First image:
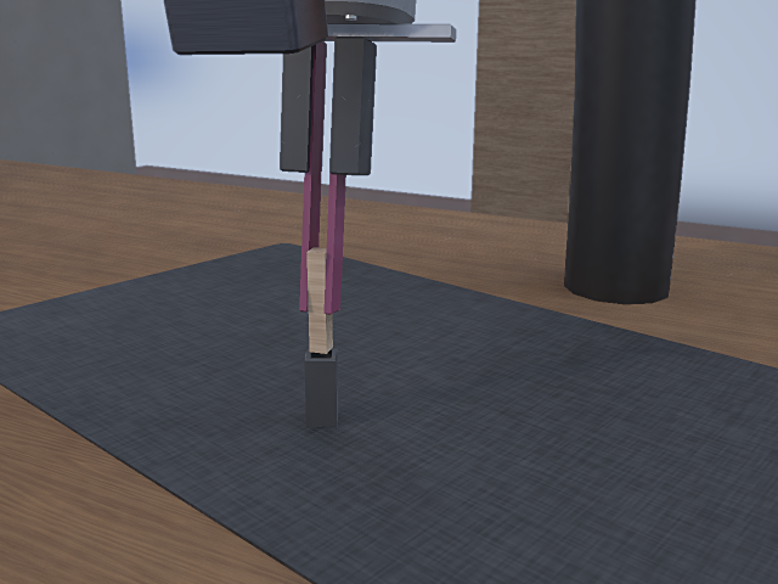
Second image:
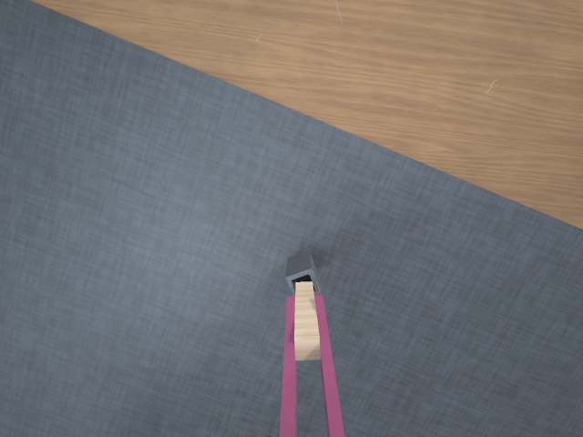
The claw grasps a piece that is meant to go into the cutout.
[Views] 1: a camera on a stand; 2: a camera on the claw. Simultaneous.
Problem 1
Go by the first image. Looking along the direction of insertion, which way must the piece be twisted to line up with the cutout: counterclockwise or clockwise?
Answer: counterclockwise
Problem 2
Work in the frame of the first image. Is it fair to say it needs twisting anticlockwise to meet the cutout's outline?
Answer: Yes
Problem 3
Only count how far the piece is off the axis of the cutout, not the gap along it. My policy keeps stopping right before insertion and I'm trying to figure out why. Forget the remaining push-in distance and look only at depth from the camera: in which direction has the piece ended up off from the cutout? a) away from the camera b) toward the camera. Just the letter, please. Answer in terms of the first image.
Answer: a
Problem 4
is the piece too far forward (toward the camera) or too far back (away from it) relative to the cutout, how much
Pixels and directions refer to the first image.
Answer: too far back, 1.5 mm
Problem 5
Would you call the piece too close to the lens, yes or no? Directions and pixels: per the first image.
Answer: No
